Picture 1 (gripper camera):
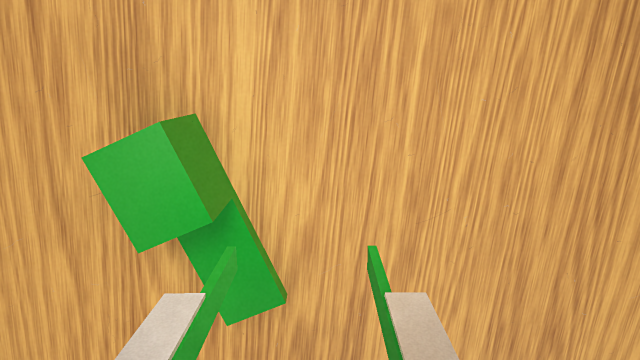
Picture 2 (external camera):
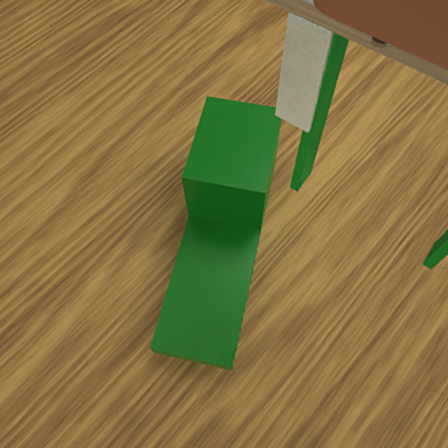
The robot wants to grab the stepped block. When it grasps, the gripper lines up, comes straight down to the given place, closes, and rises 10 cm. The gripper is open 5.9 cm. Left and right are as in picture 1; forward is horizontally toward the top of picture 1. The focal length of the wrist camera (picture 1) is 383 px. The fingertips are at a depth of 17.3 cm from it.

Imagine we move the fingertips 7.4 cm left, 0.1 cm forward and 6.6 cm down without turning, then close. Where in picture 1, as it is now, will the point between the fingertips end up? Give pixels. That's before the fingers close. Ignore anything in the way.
[188, 209]

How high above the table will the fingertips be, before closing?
2.6 cm

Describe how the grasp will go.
It's held firmly, and lifts cleanly.
